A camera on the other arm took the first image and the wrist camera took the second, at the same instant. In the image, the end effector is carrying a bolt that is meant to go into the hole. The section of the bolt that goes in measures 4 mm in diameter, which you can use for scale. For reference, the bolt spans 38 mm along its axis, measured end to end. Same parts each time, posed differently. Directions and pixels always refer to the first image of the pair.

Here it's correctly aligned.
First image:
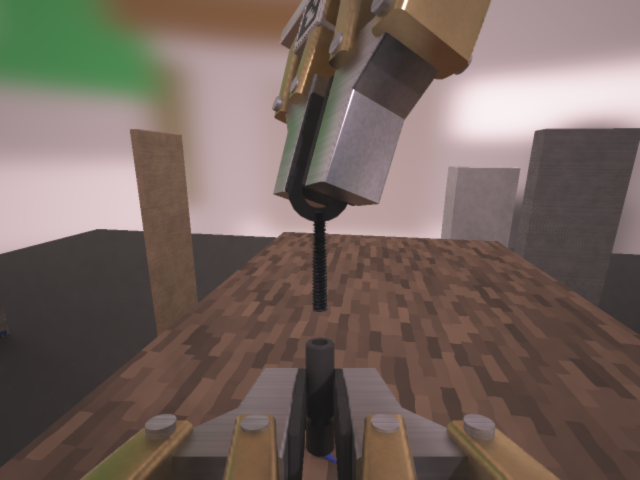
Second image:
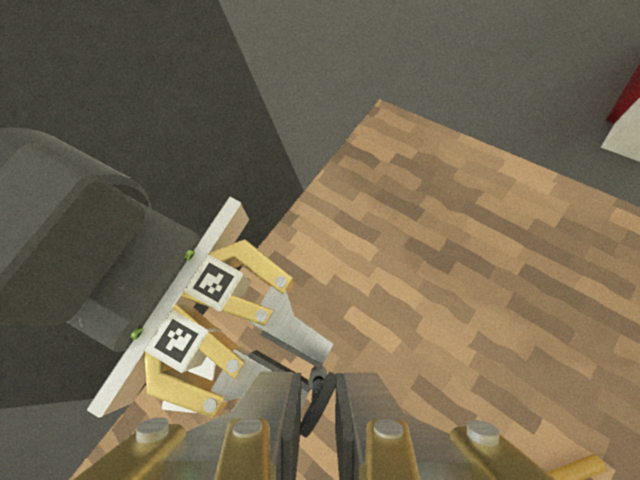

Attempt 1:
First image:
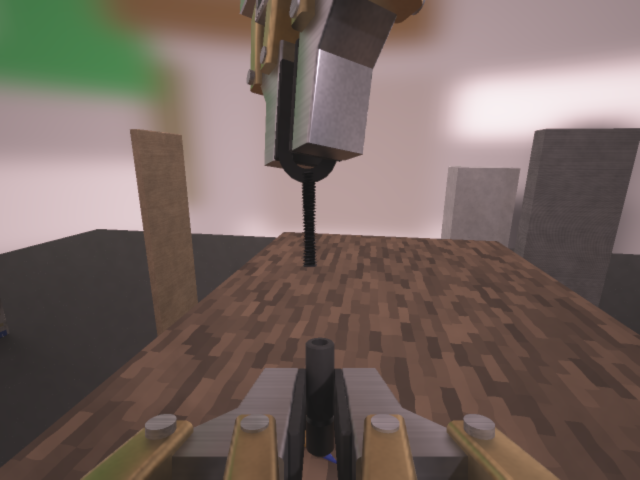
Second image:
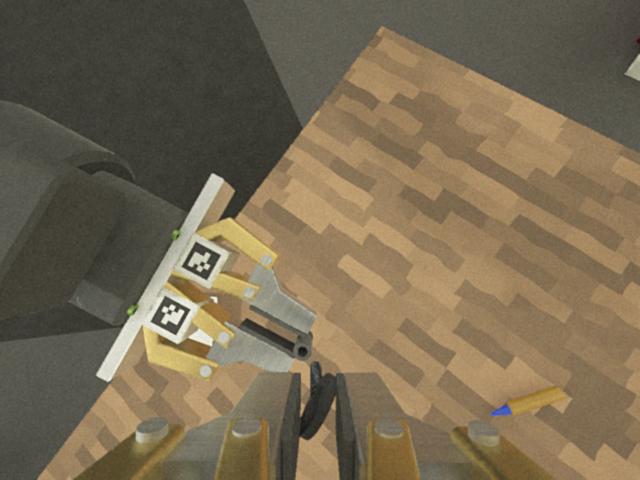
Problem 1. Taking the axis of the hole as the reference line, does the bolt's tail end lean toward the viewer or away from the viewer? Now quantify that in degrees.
away, 2 degrees
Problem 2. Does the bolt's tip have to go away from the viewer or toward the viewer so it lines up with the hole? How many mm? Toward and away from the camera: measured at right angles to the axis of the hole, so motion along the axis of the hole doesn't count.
toward, 4.9 mm
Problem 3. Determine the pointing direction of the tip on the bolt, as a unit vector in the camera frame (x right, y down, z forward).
[0.02, 1.00, 0.02]

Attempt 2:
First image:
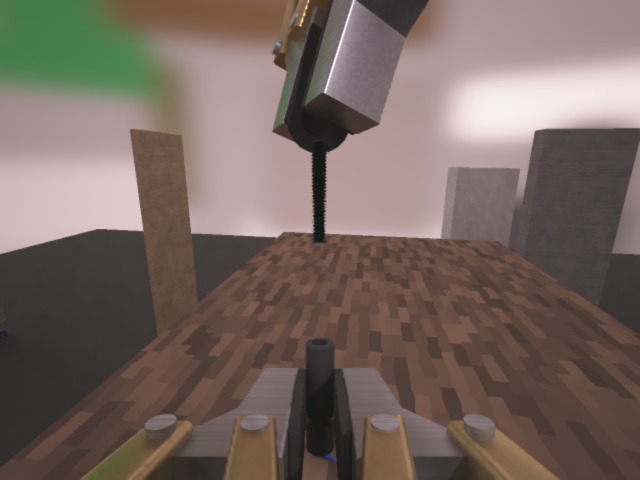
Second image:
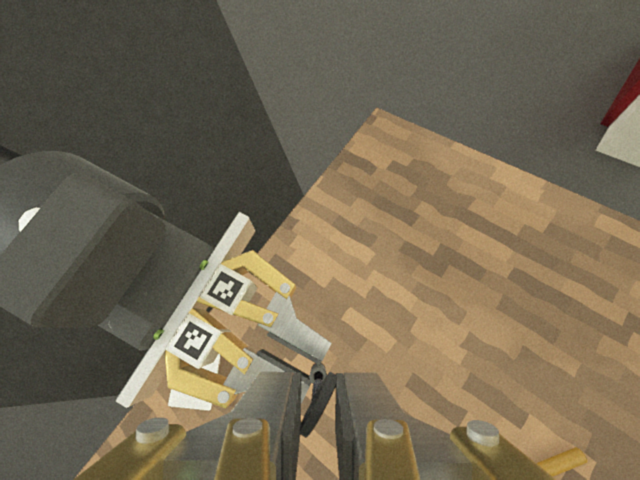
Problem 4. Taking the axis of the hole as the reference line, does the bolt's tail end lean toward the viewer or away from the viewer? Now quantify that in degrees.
0 degrees
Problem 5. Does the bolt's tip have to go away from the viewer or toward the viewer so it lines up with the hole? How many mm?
away, 0.1 mm
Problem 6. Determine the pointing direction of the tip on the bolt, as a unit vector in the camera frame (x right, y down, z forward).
[0.00, 1.00, 0.05]

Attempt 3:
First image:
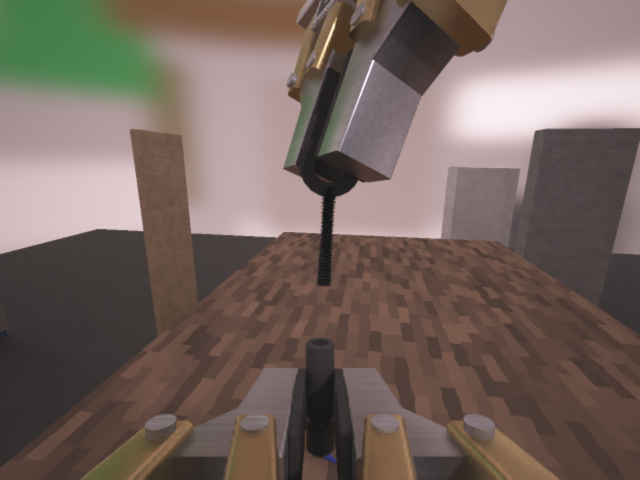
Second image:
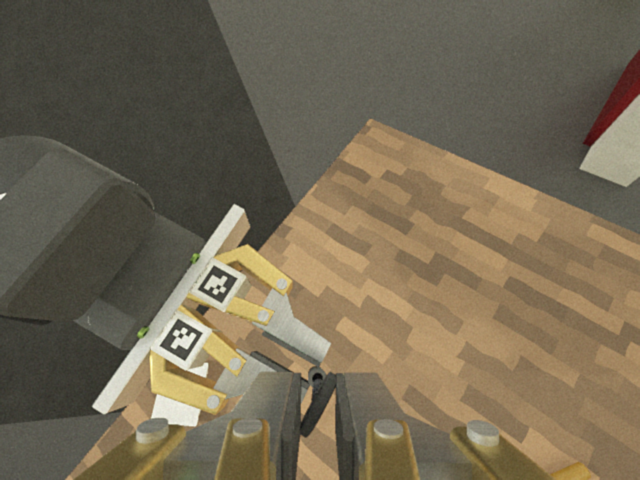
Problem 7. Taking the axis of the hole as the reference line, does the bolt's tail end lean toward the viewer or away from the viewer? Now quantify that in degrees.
0 degrees
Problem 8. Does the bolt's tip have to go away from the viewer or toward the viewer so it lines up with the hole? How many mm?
toward, 0.4 mm
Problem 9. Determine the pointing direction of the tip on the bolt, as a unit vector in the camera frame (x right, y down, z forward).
[-0.06, 1.00, 0.06]
